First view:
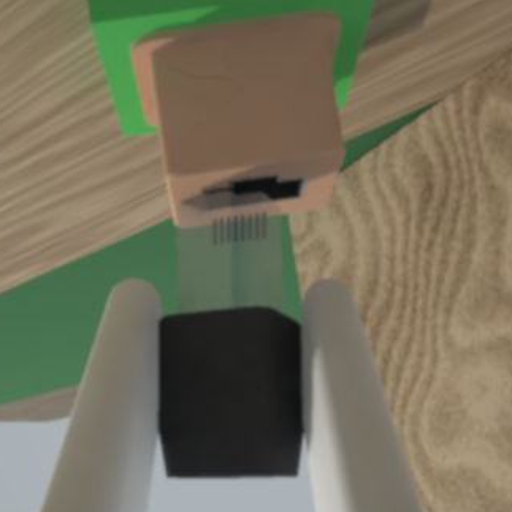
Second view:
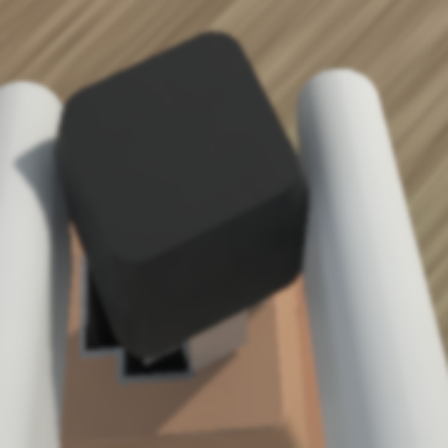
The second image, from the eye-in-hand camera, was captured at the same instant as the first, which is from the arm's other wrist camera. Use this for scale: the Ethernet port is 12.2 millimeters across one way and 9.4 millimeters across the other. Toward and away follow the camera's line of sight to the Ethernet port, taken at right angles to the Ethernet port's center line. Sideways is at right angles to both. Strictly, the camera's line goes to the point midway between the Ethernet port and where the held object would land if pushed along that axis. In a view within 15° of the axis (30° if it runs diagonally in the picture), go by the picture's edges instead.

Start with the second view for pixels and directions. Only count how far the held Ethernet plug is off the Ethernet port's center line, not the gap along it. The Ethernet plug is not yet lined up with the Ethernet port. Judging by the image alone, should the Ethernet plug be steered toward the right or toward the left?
Toward the left
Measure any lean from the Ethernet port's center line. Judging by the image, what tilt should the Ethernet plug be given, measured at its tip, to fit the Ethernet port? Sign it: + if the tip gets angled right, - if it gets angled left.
7°
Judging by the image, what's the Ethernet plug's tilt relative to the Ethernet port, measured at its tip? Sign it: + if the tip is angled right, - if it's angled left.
-7°
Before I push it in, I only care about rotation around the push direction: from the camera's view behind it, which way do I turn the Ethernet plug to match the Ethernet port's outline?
Clockwise
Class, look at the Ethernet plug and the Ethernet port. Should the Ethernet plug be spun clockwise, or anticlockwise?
clockwise
